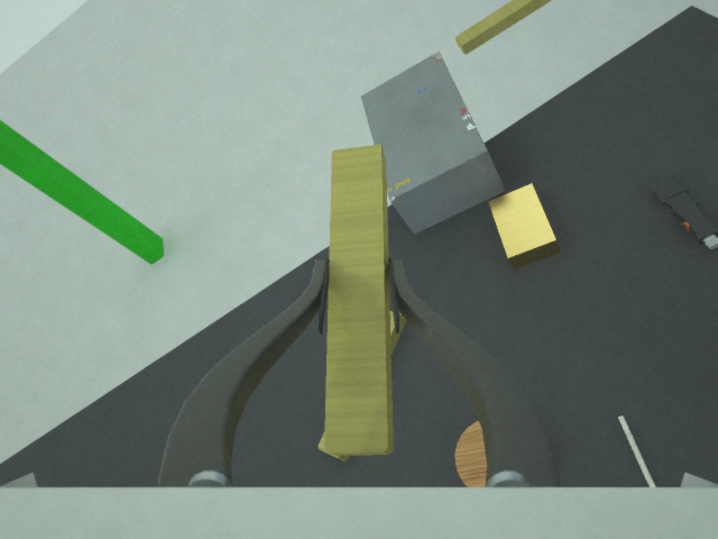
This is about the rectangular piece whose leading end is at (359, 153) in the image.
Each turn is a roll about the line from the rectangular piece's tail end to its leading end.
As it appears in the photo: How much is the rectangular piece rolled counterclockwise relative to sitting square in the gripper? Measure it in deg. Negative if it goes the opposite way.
+11.9
